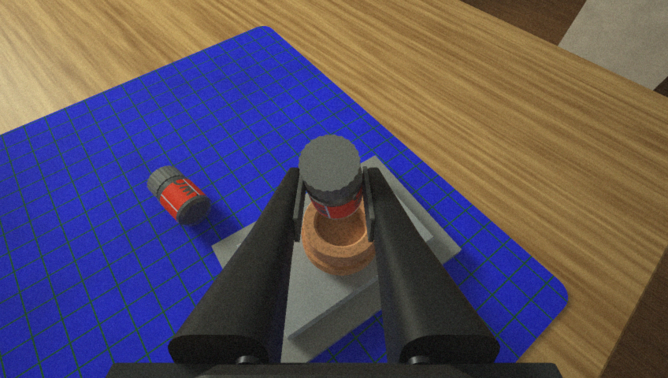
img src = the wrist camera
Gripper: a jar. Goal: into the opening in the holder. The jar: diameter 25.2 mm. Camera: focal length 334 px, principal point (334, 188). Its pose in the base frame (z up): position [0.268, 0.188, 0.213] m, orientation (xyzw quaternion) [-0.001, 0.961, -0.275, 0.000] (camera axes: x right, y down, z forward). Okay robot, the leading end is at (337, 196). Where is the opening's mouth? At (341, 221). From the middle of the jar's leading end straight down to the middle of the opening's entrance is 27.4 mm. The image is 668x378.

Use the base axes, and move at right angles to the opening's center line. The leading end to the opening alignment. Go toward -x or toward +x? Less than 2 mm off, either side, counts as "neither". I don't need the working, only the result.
-x
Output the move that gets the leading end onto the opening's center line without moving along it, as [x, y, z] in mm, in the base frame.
[-2.5, 0.4, 0.0]
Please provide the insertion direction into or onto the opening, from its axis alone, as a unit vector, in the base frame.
[0.00, 0.00, -1.00]
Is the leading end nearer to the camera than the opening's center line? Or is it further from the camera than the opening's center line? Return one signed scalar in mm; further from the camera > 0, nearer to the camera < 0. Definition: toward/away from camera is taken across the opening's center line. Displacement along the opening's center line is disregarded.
0.4
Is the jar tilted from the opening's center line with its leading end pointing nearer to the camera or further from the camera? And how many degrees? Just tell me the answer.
Further, 12 degrees
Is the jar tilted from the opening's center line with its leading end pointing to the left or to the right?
Right
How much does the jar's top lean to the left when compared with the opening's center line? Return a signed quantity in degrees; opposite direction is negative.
4
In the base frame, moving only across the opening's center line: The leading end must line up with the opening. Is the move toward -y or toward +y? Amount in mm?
+y, 0.4 mm
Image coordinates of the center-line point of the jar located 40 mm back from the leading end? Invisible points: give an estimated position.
(329, 163)
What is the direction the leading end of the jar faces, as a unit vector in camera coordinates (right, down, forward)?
[0.09, 0.34, 0.94]
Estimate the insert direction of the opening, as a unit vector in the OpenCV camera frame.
[0.00, 0.53, 0.85]
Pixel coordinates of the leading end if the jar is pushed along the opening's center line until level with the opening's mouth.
(336, 220)
